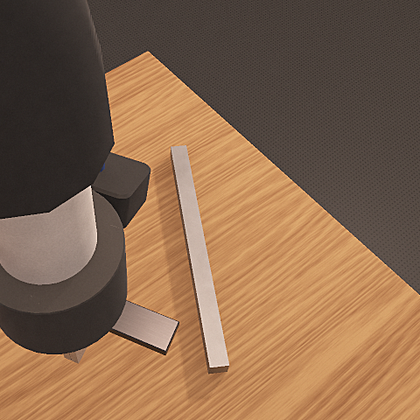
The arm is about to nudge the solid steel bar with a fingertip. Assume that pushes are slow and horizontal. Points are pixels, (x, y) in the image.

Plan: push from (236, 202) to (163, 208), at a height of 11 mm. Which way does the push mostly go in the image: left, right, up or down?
left

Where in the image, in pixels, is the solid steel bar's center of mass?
(196, 248)

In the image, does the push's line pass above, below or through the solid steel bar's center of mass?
Above it

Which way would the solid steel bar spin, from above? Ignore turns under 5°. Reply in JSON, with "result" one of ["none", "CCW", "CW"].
{"result": "CCW"}
